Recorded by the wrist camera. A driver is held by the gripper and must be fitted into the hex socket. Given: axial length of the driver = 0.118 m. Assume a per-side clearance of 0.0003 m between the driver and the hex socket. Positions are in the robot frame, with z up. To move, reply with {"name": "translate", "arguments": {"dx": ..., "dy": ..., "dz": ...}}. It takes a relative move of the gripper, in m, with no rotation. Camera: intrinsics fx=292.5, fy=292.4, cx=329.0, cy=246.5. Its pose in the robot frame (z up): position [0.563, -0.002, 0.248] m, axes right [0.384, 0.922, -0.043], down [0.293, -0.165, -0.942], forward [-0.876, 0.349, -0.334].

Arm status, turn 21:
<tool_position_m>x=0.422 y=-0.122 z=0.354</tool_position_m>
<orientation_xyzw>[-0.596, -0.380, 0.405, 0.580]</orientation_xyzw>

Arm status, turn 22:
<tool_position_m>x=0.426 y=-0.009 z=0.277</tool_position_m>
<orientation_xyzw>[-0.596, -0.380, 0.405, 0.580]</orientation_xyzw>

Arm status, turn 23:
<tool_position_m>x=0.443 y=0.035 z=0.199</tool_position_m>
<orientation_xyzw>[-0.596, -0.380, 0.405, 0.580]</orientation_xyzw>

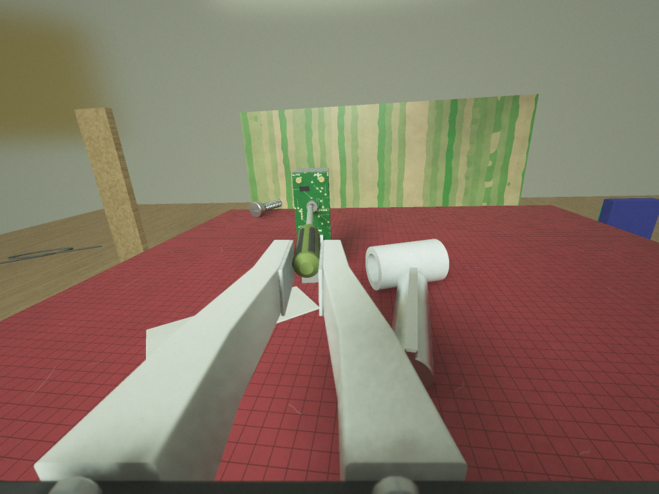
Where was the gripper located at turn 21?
x=0.422 y=-0.122 z=0.354

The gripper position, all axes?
x=0.443 y=0.035 z=0.199

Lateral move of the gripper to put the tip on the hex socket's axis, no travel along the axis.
{"name": "translate", "arguments": {"dx": 0.000, "dy": 0.000, "dz": -0.002}}
